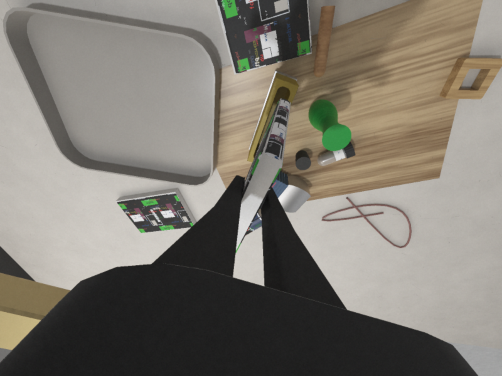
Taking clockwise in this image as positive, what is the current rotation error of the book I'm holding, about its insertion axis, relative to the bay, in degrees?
+2°
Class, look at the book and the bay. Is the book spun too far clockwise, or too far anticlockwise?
clockwise
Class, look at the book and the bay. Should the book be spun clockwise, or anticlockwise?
anticlockwise
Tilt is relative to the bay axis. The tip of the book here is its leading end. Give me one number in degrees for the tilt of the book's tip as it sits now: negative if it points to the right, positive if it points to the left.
-6°
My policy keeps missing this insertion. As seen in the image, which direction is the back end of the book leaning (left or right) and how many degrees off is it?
Left, 6 degrees
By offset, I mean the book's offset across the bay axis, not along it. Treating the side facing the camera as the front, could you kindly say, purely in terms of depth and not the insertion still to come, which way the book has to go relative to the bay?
Toward the front
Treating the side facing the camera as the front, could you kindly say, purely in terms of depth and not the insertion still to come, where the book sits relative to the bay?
Behind it
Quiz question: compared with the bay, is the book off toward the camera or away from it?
Away from it
